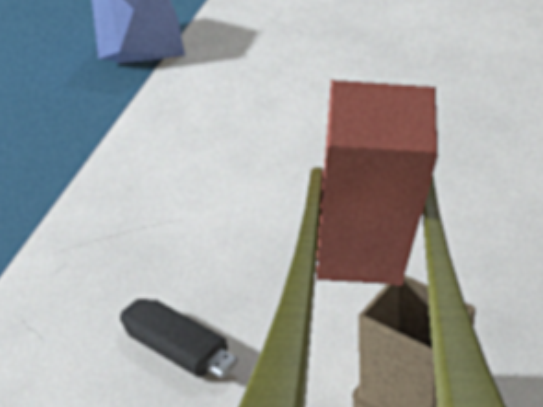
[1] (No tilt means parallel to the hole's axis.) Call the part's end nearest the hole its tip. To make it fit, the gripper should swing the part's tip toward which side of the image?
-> Right

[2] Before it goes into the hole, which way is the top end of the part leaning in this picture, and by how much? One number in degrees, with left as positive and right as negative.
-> -6°

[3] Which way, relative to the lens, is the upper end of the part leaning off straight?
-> Toward the lens

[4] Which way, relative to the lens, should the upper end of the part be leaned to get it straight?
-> Away from the lens

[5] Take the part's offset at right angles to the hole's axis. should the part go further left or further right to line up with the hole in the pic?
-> further right

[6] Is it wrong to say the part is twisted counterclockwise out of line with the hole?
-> No

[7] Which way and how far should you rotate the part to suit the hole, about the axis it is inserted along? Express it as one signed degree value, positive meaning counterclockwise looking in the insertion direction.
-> -34°

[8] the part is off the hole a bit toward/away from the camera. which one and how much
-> toward, 4.4 mm

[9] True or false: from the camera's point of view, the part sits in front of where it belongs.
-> True

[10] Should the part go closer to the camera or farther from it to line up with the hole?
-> Farther
